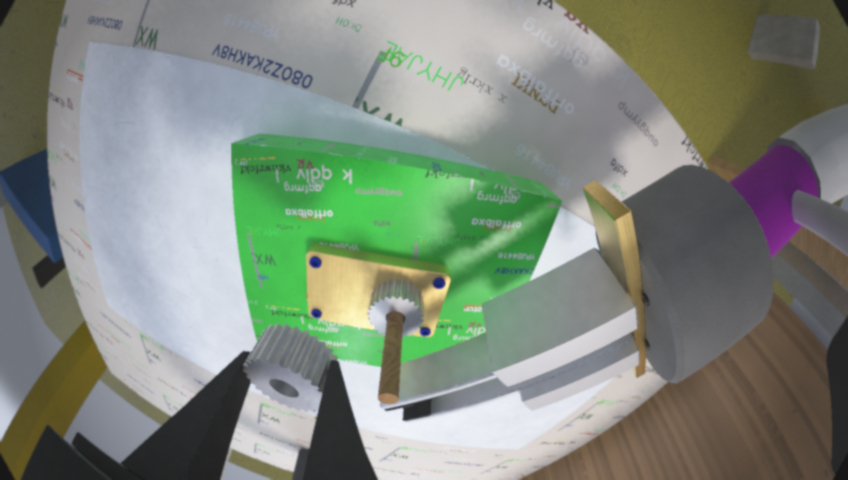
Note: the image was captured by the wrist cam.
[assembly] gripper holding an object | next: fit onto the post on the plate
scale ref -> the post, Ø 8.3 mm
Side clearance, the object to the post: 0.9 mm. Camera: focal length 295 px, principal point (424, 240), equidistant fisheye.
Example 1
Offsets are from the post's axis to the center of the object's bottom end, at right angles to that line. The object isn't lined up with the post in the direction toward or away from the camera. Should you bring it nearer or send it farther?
Farther
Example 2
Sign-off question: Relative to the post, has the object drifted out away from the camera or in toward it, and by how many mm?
In toward the camera, 17.8 mm
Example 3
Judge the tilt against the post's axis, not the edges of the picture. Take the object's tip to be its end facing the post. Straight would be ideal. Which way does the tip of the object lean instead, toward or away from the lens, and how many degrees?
Toward the lens, 3°
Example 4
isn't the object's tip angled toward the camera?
yes
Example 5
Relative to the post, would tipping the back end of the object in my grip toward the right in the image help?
Yes
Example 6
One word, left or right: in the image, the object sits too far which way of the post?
left
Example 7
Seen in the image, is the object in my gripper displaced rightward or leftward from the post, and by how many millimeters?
Leftward, 34.3 mm
